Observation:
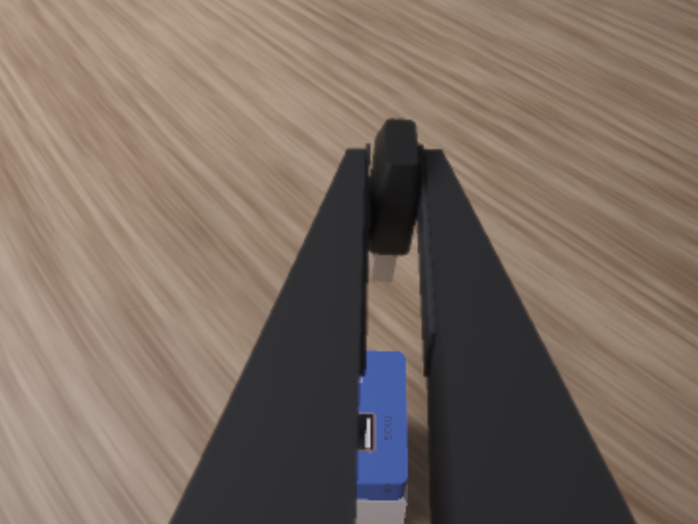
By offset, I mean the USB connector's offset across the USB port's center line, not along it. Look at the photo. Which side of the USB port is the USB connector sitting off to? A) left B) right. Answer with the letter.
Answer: B
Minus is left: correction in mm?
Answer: -2.4 mm
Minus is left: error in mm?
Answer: 2.4 mm
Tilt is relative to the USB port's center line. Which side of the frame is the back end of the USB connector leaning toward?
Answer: Right
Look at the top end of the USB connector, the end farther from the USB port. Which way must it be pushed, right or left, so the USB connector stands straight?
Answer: Left
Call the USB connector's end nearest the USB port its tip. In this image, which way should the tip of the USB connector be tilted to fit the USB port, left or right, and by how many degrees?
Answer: Right, 5 degrees
